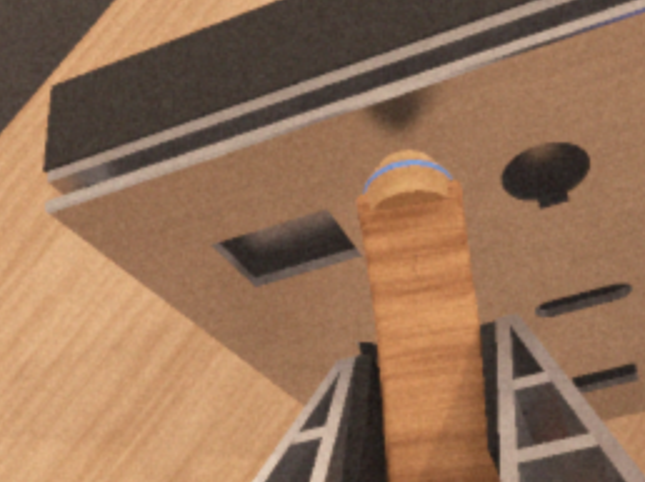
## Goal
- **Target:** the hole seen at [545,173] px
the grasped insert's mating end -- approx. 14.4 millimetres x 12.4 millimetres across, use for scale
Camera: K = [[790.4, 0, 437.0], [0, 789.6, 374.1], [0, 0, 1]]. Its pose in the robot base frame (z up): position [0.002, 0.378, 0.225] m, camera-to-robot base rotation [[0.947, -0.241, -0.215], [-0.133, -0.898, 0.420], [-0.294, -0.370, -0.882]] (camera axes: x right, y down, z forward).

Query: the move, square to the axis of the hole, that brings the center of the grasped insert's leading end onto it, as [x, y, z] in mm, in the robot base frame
[18.2, 0.0, -17.3]
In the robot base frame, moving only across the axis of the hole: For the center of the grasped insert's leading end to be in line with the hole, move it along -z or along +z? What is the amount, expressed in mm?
-z, 17.3 mm
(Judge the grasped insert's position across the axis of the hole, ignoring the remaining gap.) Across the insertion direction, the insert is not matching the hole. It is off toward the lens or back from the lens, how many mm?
Toward the lens, 14.8 mm.
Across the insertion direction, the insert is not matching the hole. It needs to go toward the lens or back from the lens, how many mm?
Back from the lens, 14.8 mm.
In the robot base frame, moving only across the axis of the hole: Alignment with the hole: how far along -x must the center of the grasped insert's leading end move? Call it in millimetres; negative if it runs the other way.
-18.2
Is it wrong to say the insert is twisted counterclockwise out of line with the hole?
Yes
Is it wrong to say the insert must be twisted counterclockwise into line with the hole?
No
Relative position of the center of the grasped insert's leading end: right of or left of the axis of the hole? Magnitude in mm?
left, 20.3 mm
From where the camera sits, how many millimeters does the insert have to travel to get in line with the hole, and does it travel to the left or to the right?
20.3 mm, to the right
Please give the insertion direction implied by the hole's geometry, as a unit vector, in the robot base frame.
[0.00, 1.00, 0.00]
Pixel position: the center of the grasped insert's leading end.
(405, 169)
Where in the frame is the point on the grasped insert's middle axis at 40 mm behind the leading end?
(443, 432)
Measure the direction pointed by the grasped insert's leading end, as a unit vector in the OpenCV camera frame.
[-0.13, -0.89, 0.43]
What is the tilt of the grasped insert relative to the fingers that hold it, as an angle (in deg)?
24°
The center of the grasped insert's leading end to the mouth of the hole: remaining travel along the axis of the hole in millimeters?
5.6 mm
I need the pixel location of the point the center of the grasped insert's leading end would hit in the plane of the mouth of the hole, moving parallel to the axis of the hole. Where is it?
(401, 139)
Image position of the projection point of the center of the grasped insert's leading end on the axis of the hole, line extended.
(552, 201)
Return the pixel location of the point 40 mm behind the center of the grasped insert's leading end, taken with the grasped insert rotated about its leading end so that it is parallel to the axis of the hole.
(444, 433)
